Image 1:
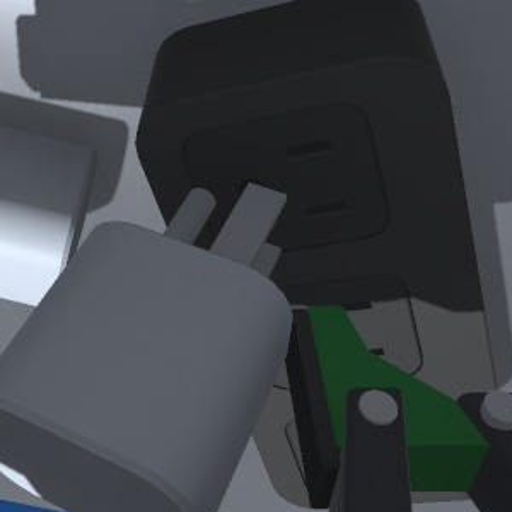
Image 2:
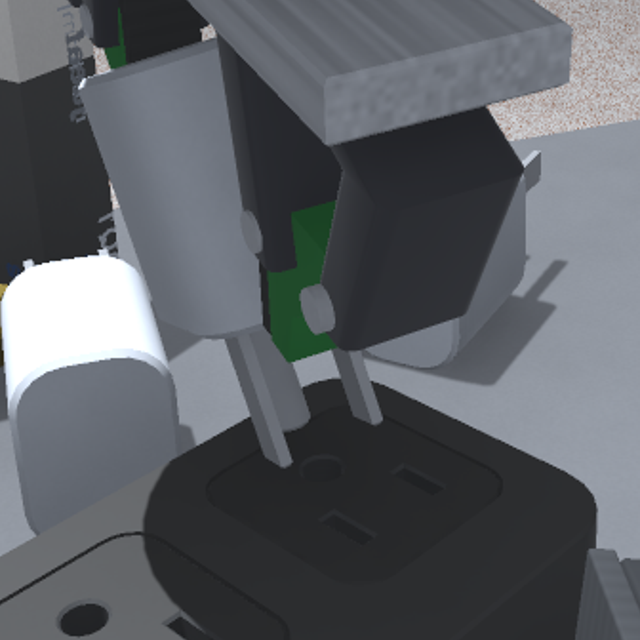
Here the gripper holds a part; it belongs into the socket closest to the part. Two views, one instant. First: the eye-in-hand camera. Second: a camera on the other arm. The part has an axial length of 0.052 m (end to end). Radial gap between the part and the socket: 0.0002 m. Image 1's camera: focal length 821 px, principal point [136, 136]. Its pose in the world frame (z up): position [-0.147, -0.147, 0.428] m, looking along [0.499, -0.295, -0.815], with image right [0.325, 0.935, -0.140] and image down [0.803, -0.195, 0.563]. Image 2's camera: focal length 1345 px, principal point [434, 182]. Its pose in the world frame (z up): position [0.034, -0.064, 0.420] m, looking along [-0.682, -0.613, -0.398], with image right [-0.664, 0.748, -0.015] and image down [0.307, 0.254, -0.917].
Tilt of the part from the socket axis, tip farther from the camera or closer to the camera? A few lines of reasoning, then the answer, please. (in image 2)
If it were straight, the part would be seen about 56° from end-on
It's seen about 72° from end-on
Its tail end leans 72 - 56 = 16° farther from the camera, so its tip points closer to the camera
Final answer: Closer
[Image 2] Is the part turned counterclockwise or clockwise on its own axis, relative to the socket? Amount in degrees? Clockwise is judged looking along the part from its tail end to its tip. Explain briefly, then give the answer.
Across its tip, its midline runs from [260, 456] to [358, 411]
Matched to the socket, that would run from [269, 459] to [349, 409]
So it's rolled about 19° clockwise
Final answer: 19 degrees clockwise
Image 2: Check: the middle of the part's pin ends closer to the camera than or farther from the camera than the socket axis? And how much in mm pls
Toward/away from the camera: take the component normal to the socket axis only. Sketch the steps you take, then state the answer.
Image 2: tip at [310, 433], socket at [354, 486]
Image 1: tip at [236, 207], socket at [286, 186]
Let g be the gap along the axis, d the offset away from image 2's camera, and s the offset to the right in image 2
s ≈ -5.2 mm
In image 2 it looks 6.9 mm out along the axis: 0.81 g + 0.59 d + 0.01 s = 6.9
In image 1 it looks -8.1 mm across the axis (right is positive): -0.87 d + 0.5 s = -8.1
Solving: g = 4.0 mm, d = 6.3 mm
Final answer: 6.3 mm farther
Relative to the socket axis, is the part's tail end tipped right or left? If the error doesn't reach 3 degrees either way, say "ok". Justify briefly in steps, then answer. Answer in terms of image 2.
Tip at [310, 433]
50 mm back along its center line: [185, 62]
If it were straight, that would be at [287, 64]
The difference has a component of 108.8 px left
At about 8.51 px/mm, that's 108.8 / 8.51 = 12.8 mm
Its tail end leans asin(12.8 / 50) = 15° that way, so its tip points right
Final answer: Left
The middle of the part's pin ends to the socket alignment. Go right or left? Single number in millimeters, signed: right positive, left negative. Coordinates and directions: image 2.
5.2
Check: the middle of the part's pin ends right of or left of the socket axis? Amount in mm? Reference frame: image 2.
5.2 mm left
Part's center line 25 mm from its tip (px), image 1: [170, 321]
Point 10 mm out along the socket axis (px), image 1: [286, 225]
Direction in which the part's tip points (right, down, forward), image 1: [0.46, -0.61, 0.65]
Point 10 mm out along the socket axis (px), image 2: [351, 418]
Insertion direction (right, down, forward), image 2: [0.01, 0.92, 0.40]
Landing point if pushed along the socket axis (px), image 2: [311, 459]
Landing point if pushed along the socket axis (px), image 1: [237, 192]
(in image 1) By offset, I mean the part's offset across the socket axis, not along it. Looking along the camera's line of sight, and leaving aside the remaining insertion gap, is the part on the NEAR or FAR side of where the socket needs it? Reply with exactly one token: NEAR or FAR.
FAR
